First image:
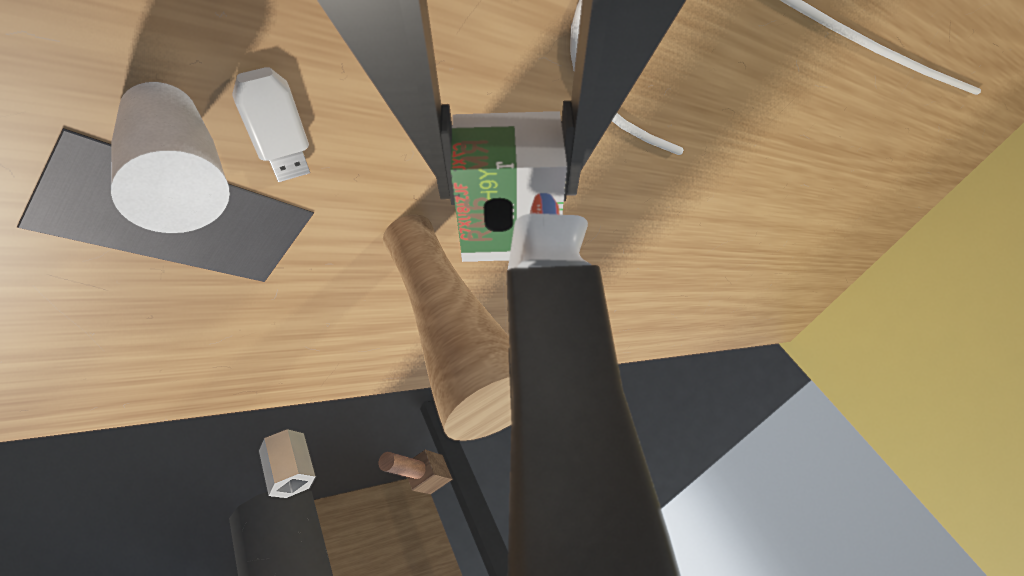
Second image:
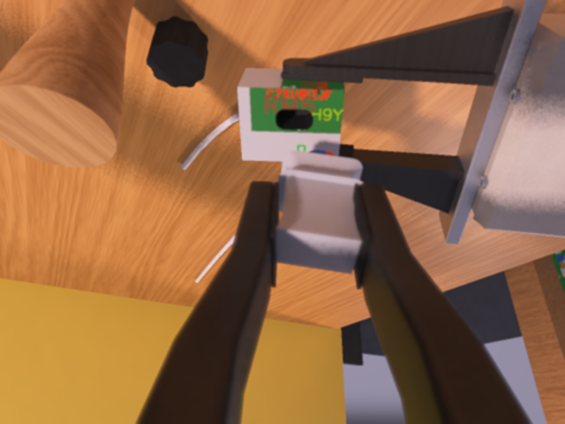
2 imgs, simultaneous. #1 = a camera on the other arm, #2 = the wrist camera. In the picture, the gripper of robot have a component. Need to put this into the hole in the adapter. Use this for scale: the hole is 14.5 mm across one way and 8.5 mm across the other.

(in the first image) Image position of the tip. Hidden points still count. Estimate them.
[542, 204]
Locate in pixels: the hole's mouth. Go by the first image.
[498, 215]
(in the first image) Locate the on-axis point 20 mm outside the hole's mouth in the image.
[500, 271]
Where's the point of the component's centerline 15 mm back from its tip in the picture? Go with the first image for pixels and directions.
[545, 250]
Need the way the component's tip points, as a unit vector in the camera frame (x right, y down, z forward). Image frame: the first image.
[-0.03, -0.84, 0.54]
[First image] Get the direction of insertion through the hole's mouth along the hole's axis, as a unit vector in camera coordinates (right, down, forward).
[-0.04, -0.82, 0.58]
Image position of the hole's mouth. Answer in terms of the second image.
[294, 119]
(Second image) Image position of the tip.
[321, 156]
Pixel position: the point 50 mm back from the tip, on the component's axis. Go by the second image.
[315, 241]
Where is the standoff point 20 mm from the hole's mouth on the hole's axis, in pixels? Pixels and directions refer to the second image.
[291, 144]
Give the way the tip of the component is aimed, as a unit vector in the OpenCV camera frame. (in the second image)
[0.11, -0.59, 0.80]
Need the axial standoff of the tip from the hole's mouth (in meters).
0.0066 m
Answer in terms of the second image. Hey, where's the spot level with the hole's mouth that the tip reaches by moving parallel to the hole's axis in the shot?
[321, 148]
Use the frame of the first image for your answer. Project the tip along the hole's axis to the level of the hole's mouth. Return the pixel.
[540, 186]
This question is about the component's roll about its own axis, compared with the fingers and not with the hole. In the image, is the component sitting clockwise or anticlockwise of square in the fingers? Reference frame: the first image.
clockwise
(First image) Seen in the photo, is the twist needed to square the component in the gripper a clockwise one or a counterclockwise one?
It's a counterclockwise twist.
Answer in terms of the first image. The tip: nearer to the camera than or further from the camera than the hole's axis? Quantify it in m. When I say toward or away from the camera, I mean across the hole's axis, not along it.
Nearer, 0.0104 m
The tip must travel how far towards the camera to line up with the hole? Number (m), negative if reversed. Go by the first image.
-0.0104
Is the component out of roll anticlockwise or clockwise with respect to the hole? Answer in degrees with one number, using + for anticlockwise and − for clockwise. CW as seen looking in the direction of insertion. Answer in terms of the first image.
-6
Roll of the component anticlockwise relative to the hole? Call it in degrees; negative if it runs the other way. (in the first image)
-6
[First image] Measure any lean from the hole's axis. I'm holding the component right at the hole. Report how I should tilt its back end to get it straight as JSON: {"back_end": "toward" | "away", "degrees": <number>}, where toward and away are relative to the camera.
{"back_end": "toward", "degrees": 3}
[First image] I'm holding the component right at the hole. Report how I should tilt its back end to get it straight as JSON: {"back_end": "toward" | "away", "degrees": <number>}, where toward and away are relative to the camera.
{"back_end": "toward", "degrees": 3}
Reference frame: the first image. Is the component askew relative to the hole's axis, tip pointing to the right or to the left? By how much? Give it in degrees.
Right, 1°
